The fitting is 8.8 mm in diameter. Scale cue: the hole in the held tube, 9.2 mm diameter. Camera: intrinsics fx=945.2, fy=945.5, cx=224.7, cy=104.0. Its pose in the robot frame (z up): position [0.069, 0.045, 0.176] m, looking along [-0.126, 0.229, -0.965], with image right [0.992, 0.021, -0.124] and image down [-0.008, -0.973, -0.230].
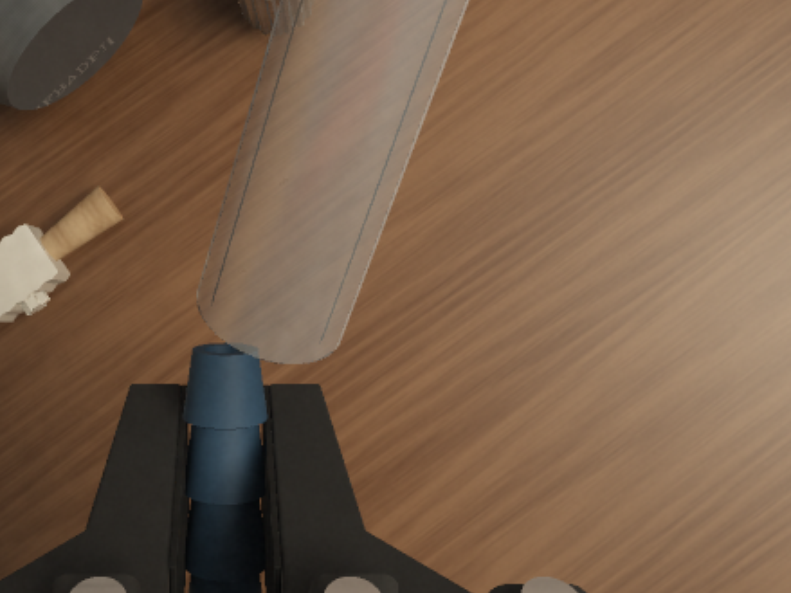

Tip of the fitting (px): (225, 349)
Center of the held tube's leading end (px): (268, 314)
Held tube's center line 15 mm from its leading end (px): (323, 149)
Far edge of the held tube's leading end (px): (276, 272)
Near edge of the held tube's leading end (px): (260, 362)
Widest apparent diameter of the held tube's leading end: 152 px
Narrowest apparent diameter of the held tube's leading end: 90 px
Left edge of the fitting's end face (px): (192, 348)
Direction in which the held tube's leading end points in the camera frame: [-0.24, 0.88, 0.42]
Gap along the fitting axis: 7 mm
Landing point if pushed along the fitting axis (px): (269, 411)
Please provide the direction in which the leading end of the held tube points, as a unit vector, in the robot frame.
[-0.30, -0.76, -0.57]
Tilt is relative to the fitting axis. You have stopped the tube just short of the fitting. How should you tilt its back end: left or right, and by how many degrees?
Left, 14°
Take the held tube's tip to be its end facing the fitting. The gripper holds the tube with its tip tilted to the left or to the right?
The tip is tilted to the left.
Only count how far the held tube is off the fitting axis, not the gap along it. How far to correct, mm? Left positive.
4 mm
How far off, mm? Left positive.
-4 mm
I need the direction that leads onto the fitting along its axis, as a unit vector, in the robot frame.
[0.00, -0.99, -0.17]
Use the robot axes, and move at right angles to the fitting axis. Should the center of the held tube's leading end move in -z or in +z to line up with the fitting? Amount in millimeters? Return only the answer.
-z, 24 mm
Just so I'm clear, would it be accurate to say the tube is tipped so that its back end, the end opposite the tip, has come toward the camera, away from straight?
Yes
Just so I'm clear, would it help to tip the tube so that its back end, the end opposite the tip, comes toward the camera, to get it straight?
No
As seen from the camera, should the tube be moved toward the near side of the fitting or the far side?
far
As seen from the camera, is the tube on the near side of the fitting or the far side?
near
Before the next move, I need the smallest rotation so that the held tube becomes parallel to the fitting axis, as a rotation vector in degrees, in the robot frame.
[-26, -3, 18]
